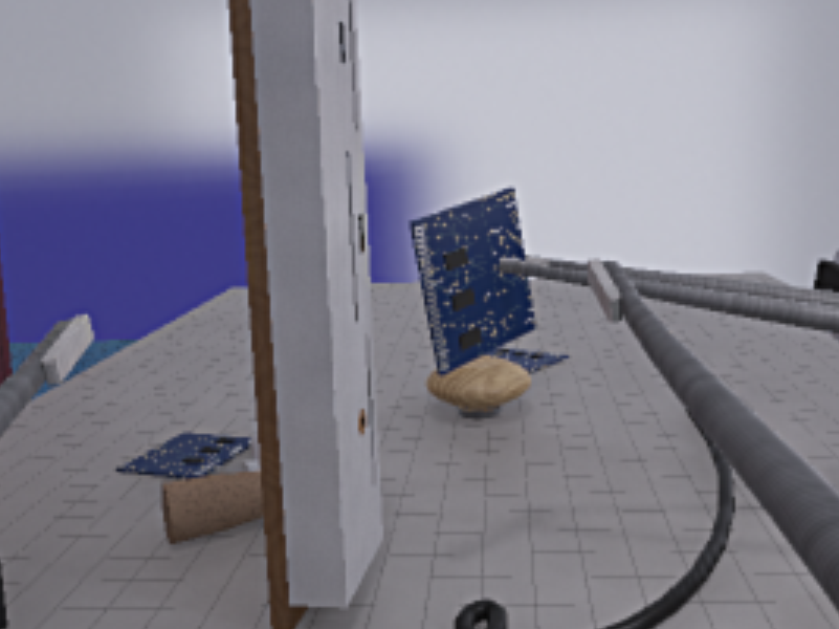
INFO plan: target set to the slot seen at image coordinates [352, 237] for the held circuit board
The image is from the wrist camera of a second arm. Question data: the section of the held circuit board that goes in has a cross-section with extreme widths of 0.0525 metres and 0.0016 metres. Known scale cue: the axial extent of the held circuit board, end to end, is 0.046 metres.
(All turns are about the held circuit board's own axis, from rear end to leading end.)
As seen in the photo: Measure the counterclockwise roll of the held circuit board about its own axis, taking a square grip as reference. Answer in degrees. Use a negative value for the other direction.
-10.4
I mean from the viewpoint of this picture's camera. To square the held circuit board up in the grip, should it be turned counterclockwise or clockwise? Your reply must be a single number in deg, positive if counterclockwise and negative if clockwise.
10.4
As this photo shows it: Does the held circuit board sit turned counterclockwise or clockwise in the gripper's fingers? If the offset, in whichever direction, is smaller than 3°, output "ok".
Clockwise
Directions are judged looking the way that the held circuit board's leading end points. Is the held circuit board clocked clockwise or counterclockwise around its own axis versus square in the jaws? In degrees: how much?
Counterclockwise, 10.4°
